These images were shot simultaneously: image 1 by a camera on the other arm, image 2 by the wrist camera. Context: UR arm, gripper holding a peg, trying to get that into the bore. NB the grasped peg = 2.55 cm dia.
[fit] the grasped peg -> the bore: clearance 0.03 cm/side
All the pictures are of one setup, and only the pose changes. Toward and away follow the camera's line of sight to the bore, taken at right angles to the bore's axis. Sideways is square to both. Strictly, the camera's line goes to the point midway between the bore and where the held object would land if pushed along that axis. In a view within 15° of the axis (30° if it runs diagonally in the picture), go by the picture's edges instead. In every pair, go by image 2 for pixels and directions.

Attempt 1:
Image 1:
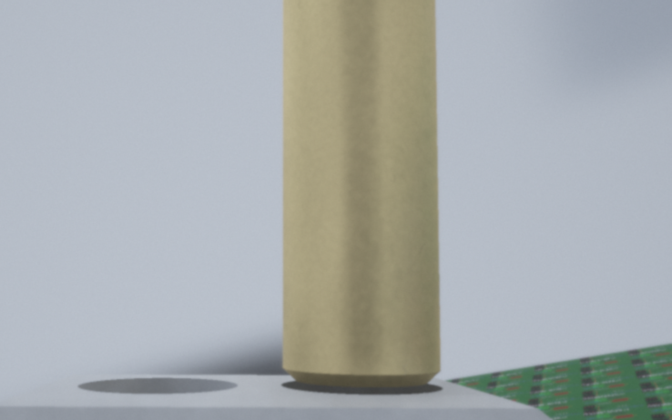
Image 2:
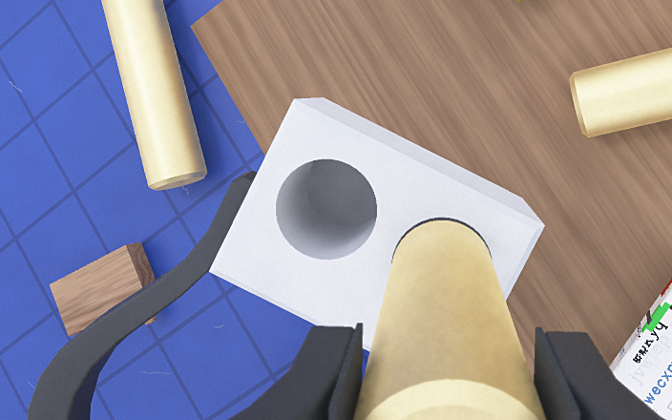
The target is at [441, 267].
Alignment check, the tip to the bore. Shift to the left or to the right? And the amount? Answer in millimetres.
0.0 mm

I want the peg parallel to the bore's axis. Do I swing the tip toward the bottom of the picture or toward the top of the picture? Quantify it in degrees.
0 deg

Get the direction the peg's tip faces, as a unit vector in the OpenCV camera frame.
[0.01, -0.06, 1.00]

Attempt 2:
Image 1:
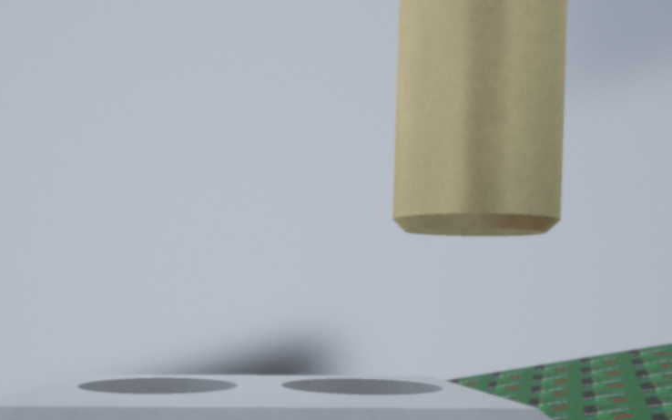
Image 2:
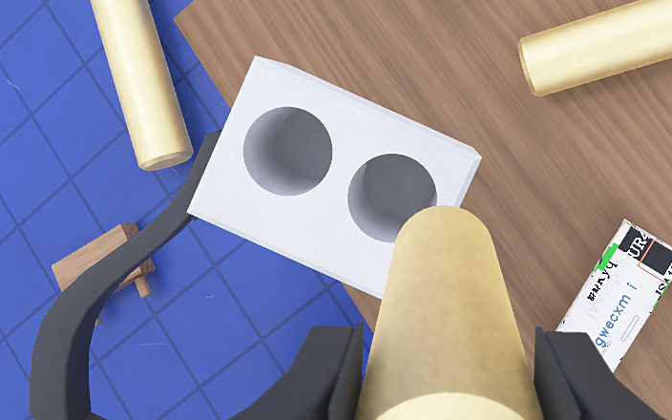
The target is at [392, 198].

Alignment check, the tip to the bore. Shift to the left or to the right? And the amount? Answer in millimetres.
14.7 mm left

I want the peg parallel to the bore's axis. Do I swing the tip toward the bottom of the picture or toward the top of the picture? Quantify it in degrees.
4 deg down

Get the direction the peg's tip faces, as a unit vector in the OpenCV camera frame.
[0.01, -0.11, 0.99]

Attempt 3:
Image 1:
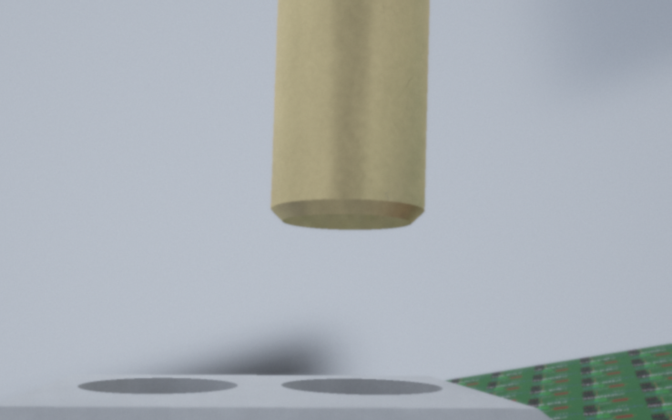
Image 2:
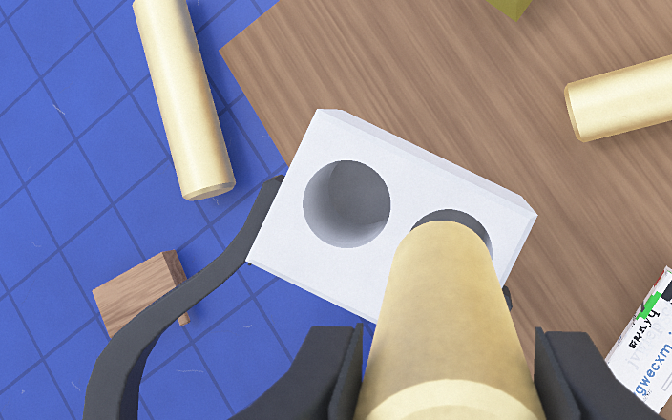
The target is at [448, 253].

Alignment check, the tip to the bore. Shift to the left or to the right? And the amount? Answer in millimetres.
1.6 mm right

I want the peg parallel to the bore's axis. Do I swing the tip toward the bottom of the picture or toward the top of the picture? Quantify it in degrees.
2 deg down

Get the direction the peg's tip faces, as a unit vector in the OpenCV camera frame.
[0.01, -0.06, 1.00]

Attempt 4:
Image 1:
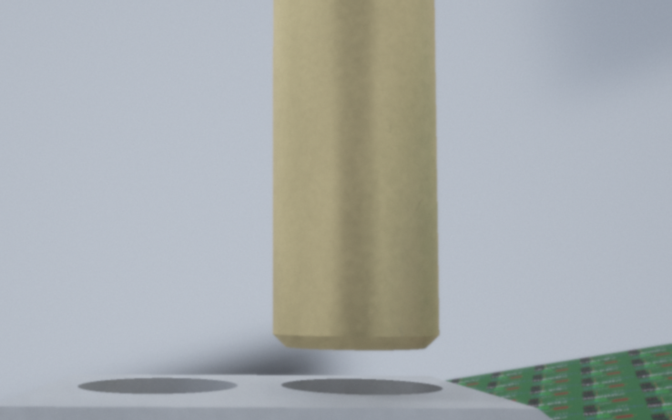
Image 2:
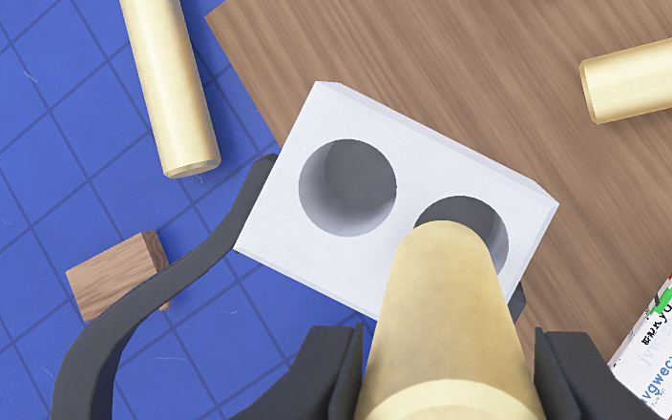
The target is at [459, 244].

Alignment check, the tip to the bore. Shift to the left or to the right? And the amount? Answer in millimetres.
4.7 mm right

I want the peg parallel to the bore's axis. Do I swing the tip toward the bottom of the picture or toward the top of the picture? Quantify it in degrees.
0 deg

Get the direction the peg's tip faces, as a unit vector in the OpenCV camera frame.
[0.01, -0.06, 1.00]

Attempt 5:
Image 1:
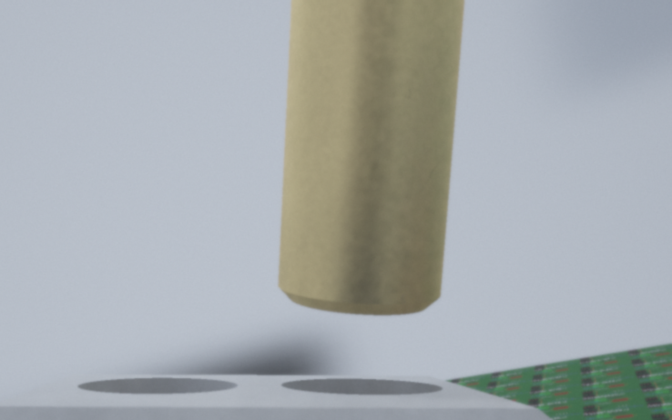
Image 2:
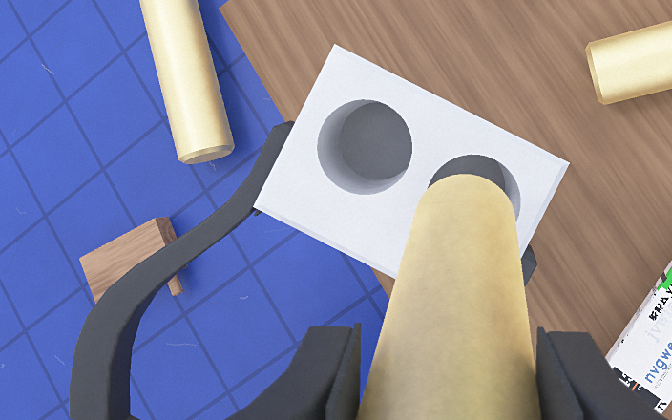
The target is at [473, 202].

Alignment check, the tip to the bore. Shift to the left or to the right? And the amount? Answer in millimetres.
2.8 mm right

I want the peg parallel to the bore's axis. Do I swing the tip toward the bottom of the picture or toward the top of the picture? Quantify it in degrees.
11 deg down

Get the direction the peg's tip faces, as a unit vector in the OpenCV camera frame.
[0.07, -0.22, 0.97]

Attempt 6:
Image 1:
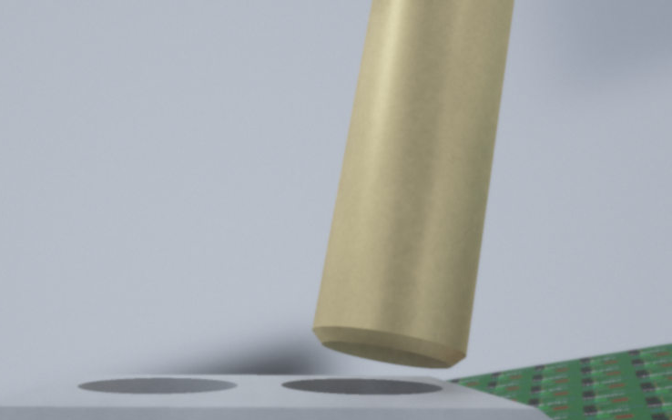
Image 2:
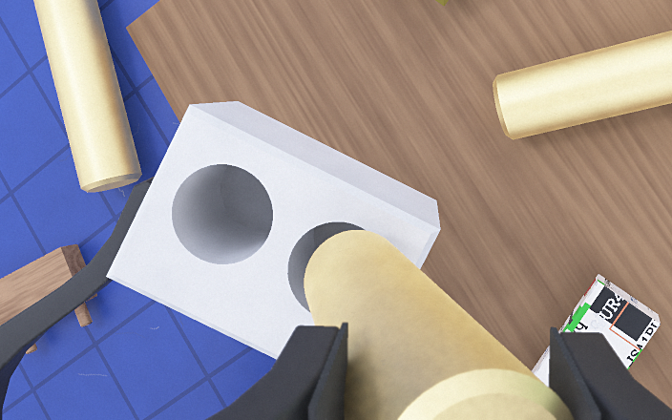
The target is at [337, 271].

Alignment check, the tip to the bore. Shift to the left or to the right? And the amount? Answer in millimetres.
4.6 mm left

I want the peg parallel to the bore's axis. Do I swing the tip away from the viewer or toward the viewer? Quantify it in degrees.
7 deg toward

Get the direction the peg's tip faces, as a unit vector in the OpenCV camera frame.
[-0.25, -0.03, 0.97]
